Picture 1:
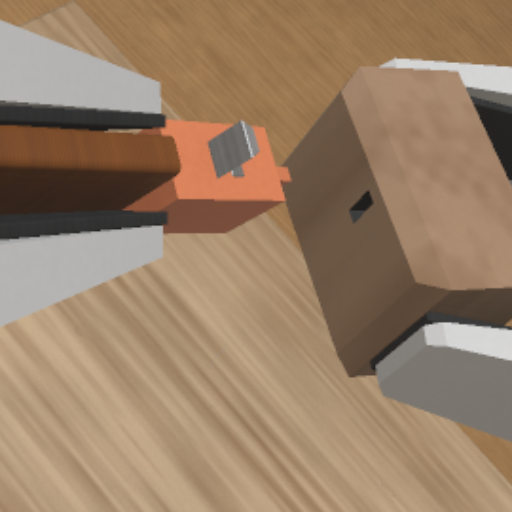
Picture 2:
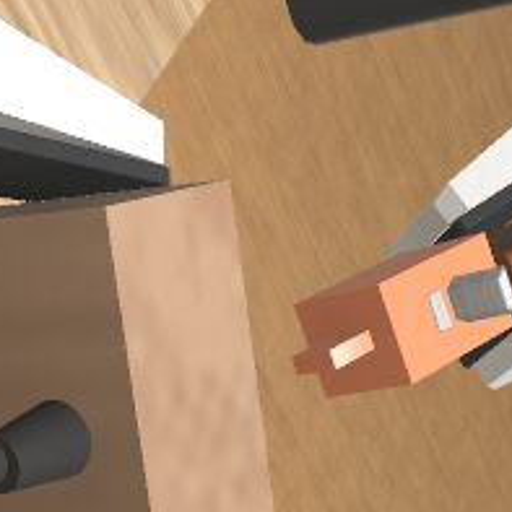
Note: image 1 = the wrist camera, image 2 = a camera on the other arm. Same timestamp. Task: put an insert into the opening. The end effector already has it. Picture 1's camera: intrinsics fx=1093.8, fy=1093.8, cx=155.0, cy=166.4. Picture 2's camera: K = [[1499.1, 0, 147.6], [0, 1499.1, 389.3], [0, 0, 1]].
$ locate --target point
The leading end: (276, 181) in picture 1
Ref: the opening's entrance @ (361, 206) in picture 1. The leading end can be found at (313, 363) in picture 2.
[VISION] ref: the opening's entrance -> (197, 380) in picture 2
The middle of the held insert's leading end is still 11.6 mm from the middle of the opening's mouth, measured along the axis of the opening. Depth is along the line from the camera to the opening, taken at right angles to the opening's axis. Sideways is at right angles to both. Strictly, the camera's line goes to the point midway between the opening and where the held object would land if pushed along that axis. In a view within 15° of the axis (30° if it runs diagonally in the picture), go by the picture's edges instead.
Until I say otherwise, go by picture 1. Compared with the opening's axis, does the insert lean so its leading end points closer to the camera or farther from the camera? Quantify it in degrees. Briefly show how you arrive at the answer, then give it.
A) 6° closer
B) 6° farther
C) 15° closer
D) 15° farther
If it were straight, the insert would be seen about 59° from end-on
It's seen about 44° from end-on
Its back end leans 59 - 44 = 15° closer to the camera, so its leading end points farther from the camera
So: D
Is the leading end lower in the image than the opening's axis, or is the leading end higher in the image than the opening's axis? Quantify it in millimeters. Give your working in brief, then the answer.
Leading end at (276, 181), opening at (361, 206)
Gap along the axis ≈ 11.6 mm
Pushed straight in, it lands at (369, 181)
Its miss has a component of 24.9 px up in the image
Scale that way ≈ 9.25 px/mm
Offset = 24.9 / 9.25 = 2.7 mm
So: 2.7 mm higher
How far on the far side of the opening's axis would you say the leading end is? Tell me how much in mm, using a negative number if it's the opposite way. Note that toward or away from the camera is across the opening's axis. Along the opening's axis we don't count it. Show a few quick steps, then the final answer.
Picture 1: leading end at (276, 181), opening at (361, 206)
Picture 2: leading end at (313, 363), opening at (197, 380)
Let g be the gap along the axis, d the offset away from picture 1's camera, and s the offset downward in picture 1
s ≈ -2.7 mm
In picture 1 it looks 8.5 mm out along the axis: 0.82 g + 0.58 d + 0.01 s = 8.5
In picture 2 it looks 8.4 mm out along the axis: 0.56 g - 0.8 d - 0.2 s = 8.4
Solving: g = 11.6 mm, d = -1.7 mm
So: -1.7
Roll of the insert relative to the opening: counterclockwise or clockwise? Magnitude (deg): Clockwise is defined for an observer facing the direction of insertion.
10° clockwise
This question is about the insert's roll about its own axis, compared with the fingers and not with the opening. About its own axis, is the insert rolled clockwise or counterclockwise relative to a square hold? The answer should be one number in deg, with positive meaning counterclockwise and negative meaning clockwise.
22
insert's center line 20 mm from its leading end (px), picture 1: (124, 177)
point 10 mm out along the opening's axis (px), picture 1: (281, 207)
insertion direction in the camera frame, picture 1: [0.91, 0.01, 0.42]
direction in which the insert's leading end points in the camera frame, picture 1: [0.76, 0.03, 0.64]
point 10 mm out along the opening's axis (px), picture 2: (267, 350)
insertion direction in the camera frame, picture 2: [-0.55, 0.23, -0.81]
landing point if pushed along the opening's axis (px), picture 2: (234, 399)
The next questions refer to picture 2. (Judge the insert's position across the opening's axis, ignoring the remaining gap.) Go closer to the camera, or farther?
Farther.
